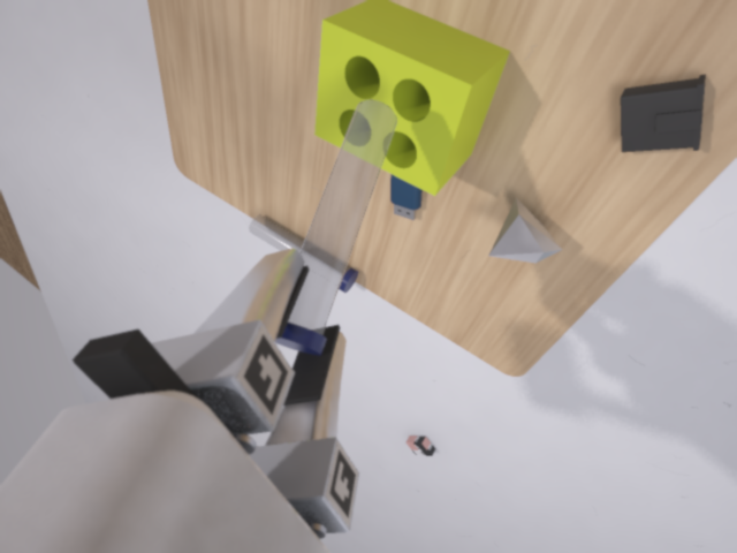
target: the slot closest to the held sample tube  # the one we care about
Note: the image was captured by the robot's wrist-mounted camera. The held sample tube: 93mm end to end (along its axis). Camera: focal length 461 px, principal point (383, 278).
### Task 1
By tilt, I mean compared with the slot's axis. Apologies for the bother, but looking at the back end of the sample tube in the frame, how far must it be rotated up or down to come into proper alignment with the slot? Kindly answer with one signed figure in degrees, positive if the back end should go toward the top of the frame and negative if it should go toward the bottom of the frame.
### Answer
+26.1°
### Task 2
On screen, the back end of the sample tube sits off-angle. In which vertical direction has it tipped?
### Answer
Down
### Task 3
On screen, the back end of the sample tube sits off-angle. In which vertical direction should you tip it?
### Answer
Up
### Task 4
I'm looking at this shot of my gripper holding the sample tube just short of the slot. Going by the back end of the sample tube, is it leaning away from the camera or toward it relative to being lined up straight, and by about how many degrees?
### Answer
Away from the camera, 11.0°
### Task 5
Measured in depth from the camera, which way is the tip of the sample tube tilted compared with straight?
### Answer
Toward the camera
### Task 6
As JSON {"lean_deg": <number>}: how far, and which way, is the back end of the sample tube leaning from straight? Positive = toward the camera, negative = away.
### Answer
{"lean_deg": -11.0}
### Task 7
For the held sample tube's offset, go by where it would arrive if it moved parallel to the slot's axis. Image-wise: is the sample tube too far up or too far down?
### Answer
Too far up
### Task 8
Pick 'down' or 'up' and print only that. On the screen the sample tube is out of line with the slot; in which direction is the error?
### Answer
up
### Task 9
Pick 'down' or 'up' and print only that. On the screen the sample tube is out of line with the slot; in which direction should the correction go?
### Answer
down
